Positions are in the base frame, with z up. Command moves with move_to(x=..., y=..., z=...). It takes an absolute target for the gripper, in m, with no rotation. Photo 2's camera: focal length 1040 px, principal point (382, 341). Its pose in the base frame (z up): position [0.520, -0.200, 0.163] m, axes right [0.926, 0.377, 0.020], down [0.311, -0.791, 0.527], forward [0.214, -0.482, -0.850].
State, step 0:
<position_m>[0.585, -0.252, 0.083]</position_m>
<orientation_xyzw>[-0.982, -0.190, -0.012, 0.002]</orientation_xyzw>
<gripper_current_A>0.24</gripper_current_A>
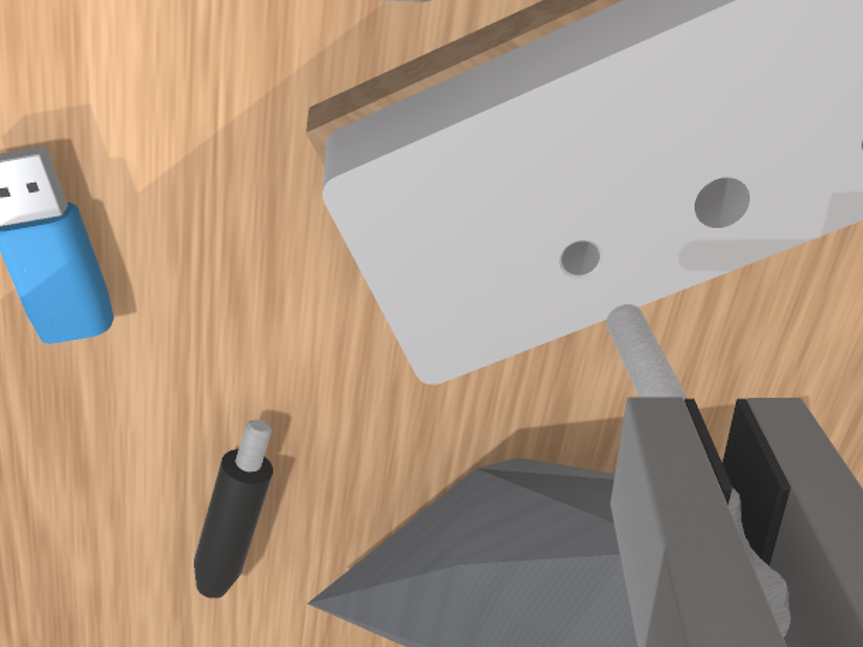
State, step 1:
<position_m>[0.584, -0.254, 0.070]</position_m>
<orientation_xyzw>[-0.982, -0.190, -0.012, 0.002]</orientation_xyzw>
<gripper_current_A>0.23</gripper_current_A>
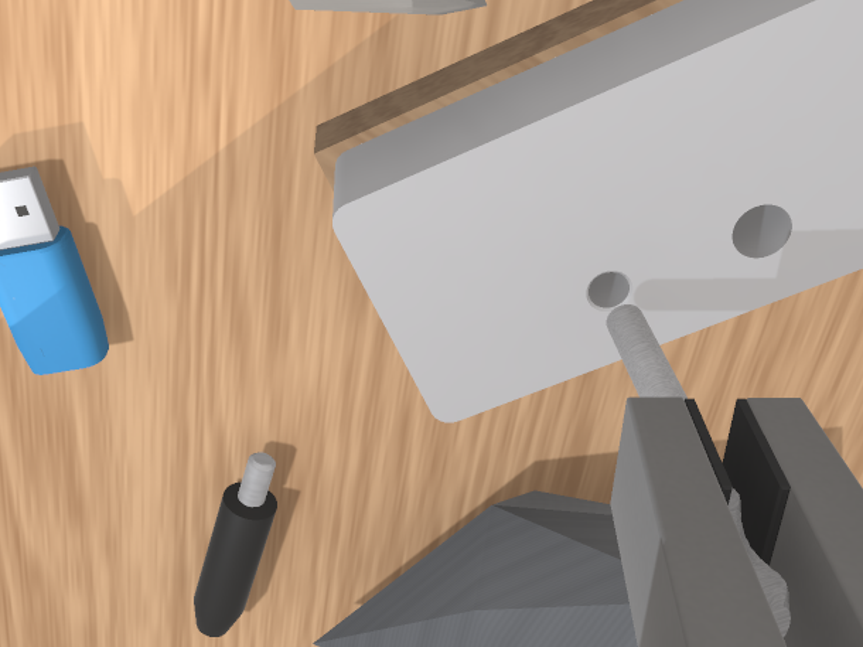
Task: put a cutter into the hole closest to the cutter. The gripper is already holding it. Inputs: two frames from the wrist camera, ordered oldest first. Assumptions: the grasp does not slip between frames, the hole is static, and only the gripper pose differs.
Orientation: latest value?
[-0.982, -0.190, -0.012, 0.002]
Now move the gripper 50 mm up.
move_to(x=0.584, y=-0.254, z=0.120)
